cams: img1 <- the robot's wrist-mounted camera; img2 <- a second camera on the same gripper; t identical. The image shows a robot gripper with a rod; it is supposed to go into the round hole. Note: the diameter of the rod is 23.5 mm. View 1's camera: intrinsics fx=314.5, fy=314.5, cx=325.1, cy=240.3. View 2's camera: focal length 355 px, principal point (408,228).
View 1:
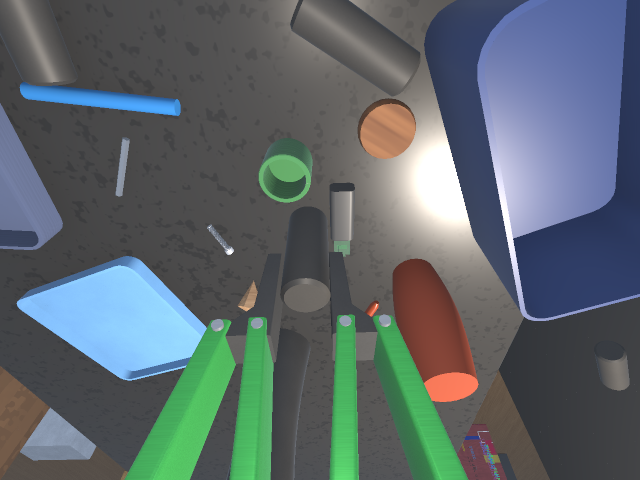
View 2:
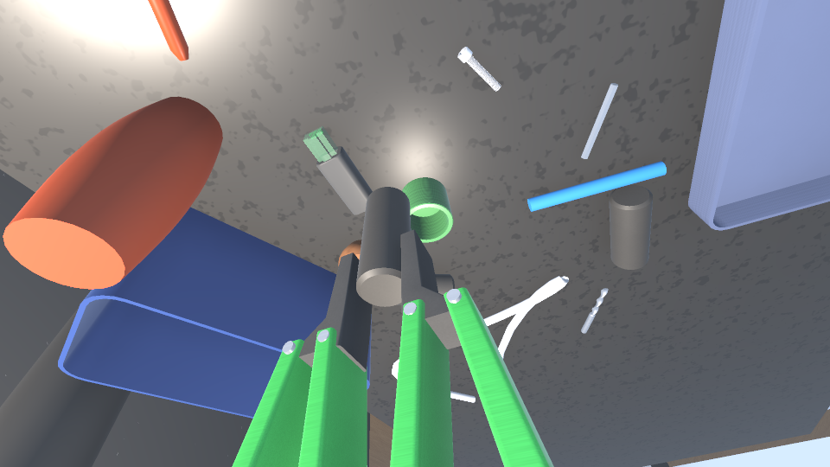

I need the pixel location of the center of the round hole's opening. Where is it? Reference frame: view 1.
(284,179)
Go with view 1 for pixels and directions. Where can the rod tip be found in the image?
(308,220)
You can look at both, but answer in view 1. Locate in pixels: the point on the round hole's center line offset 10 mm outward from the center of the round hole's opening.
(282,188)
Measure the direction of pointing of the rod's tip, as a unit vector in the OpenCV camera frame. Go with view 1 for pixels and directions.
[-0.02, -0.63, 0.78]
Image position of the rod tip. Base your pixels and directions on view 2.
(388,203)
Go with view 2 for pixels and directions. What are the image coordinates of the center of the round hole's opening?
(427,224)
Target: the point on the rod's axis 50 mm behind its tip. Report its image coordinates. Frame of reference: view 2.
(385,269)
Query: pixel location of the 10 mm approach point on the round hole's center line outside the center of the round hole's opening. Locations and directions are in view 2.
(429,235)
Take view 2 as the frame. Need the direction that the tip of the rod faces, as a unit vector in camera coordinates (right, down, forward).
[-0.02, -0.63, 0.78]
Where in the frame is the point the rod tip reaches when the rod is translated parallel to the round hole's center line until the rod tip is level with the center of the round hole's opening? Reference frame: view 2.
(388,199)
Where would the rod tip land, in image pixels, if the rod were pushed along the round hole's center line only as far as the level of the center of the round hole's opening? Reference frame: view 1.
(308,218)
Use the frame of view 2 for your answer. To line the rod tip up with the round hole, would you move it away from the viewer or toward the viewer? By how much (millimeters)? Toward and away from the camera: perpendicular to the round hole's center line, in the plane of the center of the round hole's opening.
away, 20 mm
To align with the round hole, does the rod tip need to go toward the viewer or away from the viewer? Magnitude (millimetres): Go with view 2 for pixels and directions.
away, 20 mm
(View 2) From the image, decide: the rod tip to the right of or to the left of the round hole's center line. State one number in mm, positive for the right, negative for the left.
-21
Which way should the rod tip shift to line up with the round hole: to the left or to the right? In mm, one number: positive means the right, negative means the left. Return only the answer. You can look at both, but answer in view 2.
+21
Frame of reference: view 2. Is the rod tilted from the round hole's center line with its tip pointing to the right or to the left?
right
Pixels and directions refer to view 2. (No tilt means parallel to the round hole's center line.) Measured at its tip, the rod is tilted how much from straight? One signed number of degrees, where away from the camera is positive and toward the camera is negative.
+1.7°
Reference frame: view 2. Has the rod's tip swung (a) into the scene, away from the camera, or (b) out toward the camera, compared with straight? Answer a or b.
a
